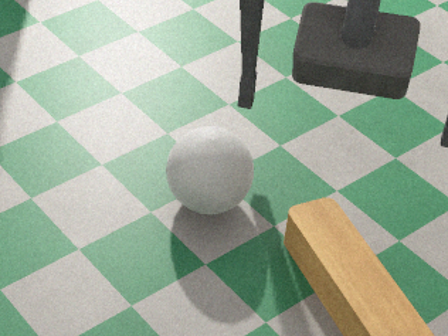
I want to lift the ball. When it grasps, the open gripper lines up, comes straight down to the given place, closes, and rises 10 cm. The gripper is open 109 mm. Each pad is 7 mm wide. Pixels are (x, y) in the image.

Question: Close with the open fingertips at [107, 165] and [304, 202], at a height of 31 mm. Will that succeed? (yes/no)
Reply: no
